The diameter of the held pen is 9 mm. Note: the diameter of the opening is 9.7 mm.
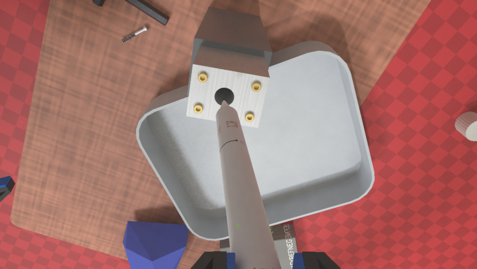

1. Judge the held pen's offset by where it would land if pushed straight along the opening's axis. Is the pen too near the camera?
Yes
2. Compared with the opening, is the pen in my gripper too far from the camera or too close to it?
It's too close to the camera.
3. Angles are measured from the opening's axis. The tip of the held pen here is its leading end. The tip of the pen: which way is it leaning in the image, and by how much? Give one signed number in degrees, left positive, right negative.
5°
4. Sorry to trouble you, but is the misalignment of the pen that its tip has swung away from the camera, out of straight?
Yes
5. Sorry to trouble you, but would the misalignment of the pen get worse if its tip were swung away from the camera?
Yes
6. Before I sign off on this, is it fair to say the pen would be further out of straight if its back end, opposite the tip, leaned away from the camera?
No
